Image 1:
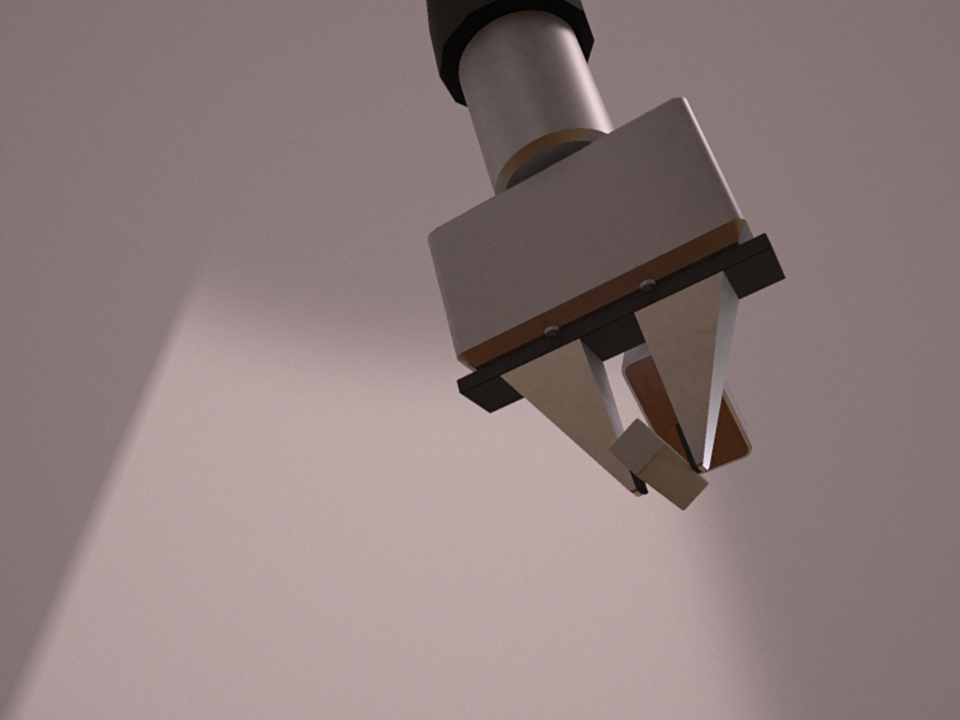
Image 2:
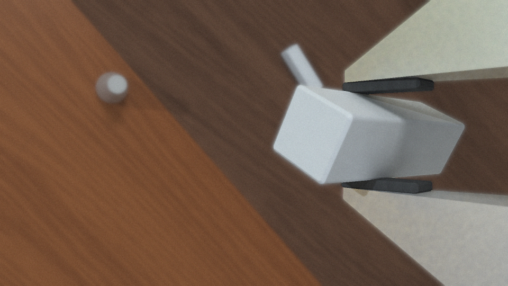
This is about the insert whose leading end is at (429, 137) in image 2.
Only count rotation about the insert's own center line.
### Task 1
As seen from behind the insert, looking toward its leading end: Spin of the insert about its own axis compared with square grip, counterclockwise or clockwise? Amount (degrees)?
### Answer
27 degrees clockwise

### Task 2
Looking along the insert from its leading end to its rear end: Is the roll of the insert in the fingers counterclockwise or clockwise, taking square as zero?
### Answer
Counterclockwise

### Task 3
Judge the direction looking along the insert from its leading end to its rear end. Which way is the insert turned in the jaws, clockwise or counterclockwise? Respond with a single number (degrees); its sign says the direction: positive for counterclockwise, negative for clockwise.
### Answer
27
